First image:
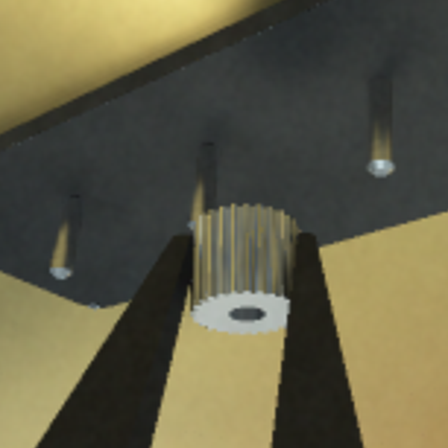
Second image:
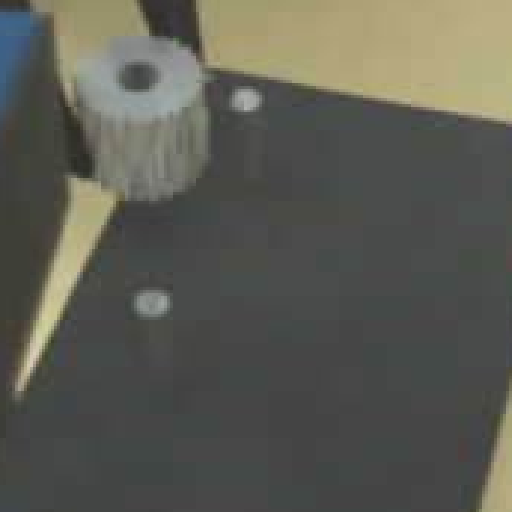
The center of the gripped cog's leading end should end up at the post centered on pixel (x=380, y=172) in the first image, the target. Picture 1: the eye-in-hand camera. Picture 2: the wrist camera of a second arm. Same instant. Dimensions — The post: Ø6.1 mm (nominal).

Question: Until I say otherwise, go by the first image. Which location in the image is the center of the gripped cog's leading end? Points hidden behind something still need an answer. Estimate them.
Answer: (246, 231)
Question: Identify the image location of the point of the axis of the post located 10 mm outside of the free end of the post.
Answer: (381, 210)
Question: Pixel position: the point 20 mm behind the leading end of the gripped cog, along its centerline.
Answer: (247, 312)
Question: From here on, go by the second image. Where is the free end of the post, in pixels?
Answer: (244, 95)
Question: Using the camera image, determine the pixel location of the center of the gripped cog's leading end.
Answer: (144, 156)
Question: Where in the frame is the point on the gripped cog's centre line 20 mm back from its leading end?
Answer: (138, 78)
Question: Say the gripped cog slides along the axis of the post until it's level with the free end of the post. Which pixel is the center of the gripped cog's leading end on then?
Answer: (151, 193)
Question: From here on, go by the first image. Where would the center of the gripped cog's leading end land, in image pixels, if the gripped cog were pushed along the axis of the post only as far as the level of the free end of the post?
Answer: (250, 189)
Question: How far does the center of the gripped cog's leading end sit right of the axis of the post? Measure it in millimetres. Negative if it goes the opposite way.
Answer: -29.4
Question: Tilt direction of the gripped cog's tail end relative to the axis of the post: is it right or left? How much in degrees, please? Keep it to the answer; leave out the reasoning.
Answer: Right, 4°
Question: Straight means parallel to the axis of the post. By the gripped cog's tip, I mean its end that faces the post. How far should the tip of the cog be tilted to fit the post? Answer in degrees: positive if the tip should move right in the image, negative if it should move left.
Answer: +4°
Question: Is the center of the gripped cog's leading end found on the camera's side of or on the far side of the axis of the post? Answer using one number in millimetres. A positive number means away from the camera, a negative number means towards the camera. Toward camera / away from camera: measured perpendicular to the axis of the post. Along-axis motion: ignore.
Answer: 9.9
